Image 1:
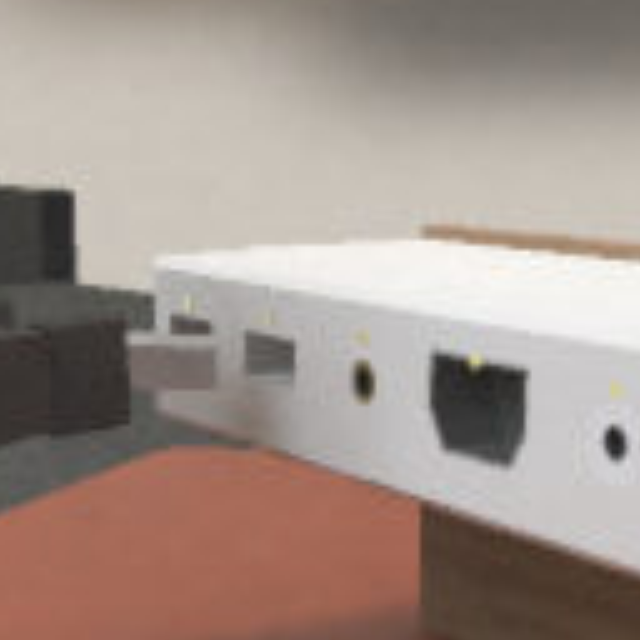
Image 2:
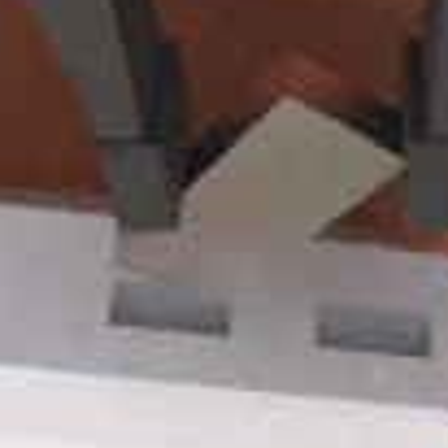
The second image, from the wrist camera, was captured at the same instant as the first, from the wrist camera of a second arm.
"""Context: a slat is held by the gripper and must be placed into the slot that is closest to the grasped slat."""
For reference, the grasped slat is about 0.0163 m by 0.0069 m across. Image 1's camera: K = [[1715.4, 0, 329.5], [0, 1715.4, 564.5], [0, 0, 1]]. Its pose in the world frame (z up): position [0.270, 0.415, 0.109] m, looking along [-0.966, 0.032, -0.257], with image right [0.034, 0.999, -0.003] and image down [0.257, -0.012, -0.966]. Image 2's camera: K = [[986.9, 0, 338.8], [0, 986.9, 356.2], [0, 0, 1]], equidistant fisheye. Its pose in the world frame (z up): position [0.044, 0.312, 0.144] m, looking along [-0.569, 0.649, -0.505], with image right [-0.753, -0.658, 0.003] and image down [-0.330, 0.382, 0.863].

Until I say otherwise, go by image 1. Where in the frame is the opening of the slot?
(269, 358)
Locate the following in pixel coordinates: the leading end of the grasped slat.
(215, 362)
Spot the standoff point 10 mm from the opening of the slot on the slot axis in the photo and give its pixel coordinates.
(215, 363)
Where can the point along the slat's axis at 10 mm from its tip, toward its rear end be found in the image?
(153, 360)
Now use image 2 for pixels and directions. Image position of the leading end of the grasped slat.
(168, 265)
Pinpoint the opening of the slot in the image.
(171, 307)
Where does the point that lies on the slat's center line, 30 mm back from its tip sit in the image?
(300, 149)
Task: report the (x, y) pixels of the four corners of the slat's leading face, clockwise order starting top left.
(117, 222), (222, 265), (218, 308), (109, 266)
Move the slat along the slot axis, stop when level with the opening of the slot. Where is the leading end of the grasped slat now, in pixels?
(163, 308)
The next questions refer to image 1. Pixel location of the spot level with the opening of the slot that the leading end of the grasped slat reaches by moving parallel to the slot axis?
(272, 357)
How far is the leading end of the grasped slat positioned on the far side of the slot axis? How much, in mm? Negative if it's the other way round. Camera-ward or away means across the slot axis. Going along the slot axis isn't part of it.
-1.1
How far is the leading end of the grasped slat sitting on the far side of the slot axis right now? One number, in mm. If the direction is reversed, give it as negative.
-1.1
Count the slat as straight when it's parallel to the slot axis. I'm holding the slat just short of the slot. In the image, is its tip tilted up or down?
Down
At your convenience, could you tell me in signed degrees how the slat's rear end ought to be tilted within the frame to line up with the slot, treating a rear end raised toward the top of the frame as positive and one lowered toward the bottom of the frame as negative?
-6°
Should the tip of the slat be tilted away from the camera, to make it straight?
Yes
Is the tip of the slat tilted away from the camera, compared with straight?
No
